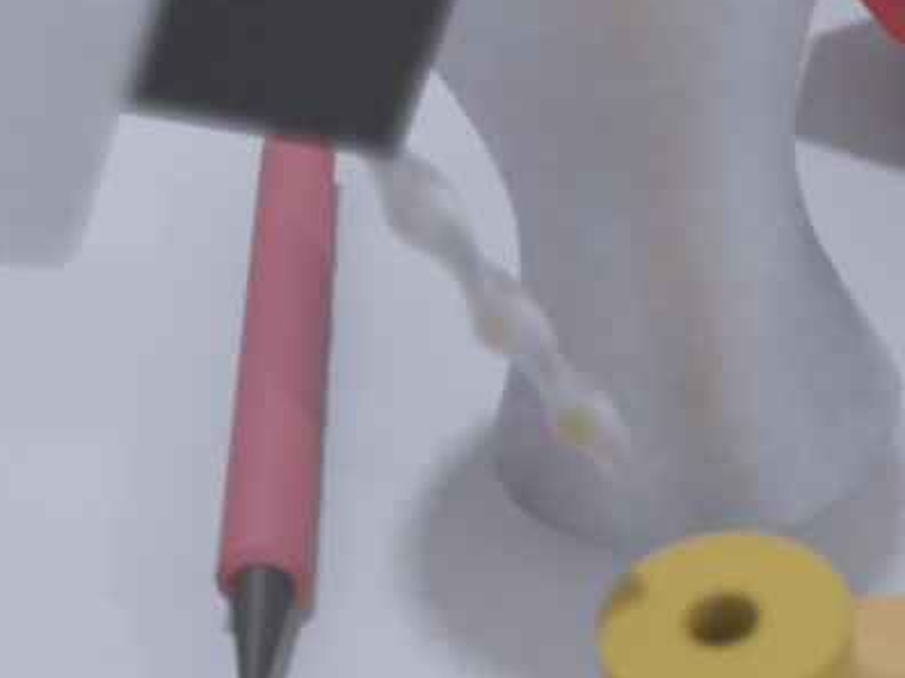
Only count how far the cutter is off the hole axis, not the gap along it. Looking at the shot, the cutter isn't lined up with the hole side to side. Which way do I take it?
Right

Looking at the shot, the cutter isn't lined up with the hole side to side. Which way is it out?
Left

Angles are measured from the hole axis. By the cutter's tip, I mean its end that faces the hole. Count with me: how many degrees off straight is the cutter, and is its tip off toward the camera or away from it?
11 degrees, away from the camera.

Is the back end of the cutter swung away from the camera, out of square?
No

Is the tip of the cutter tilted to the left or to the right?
The tip is tilted to the right.

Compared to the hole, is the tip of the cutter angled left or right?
Right.

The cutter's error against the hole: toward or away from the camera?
Away
